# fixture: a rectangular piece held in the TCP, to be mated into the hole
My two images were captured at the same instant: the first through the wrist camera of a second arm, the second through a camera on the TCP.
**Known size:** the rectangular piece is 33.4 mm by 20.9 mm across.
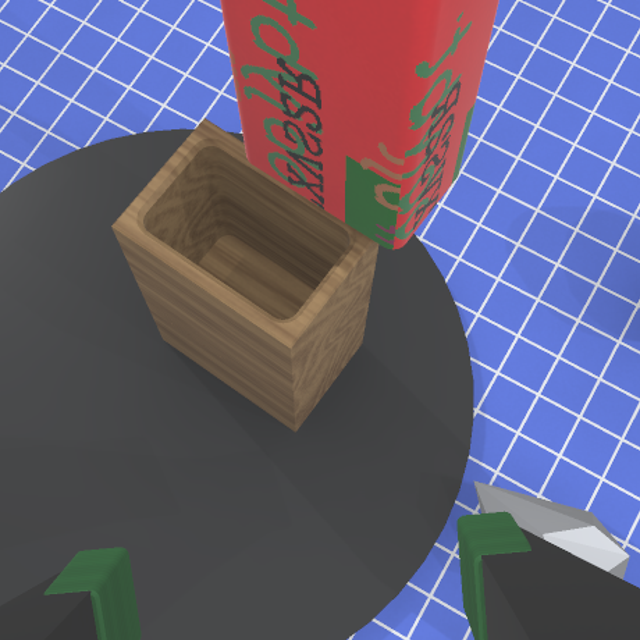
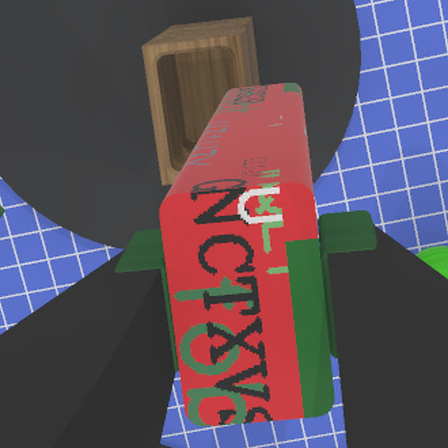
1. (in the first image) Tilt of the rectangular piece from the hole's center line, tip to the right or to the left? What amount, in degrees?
right, 2°
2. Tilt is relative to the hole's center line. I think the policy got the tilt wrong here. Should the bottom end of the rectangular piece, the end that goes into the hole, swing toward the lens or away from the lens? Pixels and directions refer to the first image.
away
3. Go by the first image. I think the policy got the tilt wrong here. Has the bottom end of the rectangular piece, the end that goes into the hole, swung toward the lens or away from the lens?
toward
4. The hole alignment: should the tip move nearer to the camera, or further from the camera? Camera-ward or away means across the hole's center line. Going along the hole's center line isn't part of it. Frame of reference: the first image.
nearer
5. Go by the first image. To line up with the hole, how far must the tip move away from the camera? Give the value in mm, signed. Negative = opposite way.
-8
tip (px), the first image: (351, 161)
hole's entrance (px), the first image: (245, 227)
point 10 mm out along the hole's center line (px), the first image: (241, 199)
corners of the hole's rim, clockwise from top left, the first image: (207, 137), (356, 234), (286, 323), (135, 221)
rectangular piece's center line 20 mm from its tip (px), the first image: (353, 85)
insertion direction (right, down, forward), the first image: [0.00, 0.27, 0.96]
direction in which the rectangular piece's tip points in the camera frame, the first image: [0.03, 0.30, 0.95]
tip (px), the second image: (268, 146)
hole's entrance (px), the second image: (200, 112)
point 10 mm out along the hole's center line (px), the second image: (196, 119)
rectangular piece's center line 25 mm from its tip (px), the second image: (266, 165)
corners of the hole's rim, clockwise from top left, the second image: (154, 56), (230, 47), (245, 166), (171, 173)
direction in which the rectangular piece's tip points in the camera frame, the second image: [0.03, -0.15, 0.99]
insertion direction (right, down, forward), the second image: [0.04, -0.20, 0.98]
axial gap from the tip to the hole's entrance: 7 mm
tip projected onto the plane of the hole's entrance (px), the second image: (269, 140)
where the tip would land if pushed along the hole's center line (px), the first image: (350, 183)
